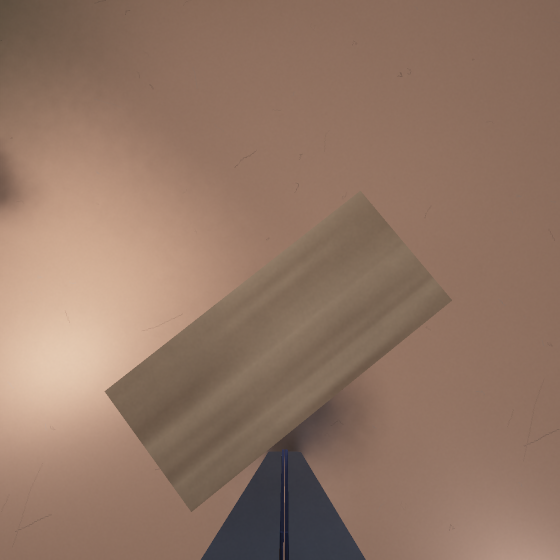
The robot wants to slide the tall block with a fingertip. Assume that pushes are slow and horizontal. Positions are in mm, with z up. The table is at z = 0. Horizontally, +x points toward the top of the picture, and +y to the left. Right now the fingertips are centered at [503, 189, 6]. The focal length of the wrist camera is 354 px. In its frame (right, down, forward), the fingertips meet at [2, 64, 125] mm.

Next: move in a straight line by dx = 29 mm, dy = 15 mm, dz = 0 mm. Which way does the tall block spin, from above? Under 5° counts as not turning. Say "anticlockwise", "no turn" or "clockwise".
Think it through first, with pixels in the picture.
The push goes from [284, 460] to [244, 377].
In the picture, it goes mostly up.
The center of mass is at [281, 334]. Projected to the push's height, it's at [282, 329].
The push's line passes left of the center of mass.
Pushing up, left of the center of mass, turns it clockwise.
Answer: clockwise

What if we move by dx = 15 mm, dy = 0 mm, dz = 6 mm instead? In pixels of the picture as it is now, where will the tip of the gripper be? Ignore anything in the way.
[284, 424]
